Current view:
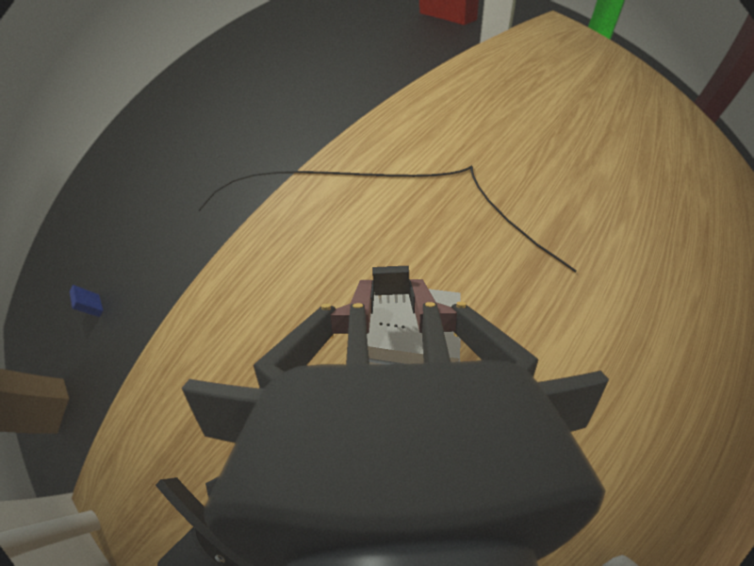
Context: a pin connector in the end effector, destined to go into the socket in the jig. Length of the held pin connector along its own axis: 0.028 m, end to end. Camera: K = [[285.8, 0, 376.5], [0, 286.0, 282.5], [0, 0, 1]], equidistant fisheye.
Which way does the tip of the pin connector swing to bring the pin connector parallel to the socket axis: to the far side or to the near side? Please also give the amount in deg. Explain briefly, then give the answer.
Tip at (392, 302)
20 mm back along its center line: (391, 279)
If it were straight, that would be at (392, 279)
The difference has a component of 0.1 px to the far side
At about 1.16 px/mm, that's 0.1 / 1.16 = 0.1 mm
Its tail end leans asin(0.1 / 20) = 0° that way
Answer: 0°
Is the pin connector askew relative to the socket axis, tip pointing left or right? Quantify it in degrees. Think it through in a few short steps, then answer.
Tip at (392, 302)
20 mm back along its center line: (391, 279)
If it were straight, that would be at (392, 279)
The difference has a component of 1.4 px left
At about 1.67 px/mm, that's 1.4 / 1.67 = 0.8 mm
Its tail end leans asin(0.8 / 20) = 2° that way, so its tip points right
Answer: 2° right
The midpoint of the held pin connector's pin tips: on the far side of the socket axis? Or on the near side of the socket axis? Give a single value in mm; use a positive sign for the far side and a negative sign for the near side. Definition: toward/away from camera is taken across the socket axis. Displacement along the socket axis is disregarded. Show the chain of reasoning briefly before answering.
Tip at (392, 302), socket at (392, 325)
Gap along the axis ≈ 15.7 mm
Pushed straight in, it lands at (392, 317)
Its miss has a component of 8.0 px to the far side
Scale that way ≈ 1.16 px/mm
Offset = 8.0 / 1.16 = 6.9 mm
Answer: 6.9
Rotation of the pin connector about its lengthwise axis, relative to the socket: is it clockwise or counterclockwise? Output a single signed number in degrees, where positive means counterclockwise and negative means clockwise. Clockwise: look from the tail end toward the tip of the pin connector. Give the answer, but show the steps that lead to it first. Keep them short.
Across its tip, its midline runs from (379, 302) to (405, 301)
Matched to the socket, that would run from (379, 300) to (405, 303)
So it's rolled about 11° counterclockwise
Answer: 11
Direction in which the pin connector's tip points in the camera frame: [0.07, 0.72, 0.69]
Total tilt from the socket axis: 2°
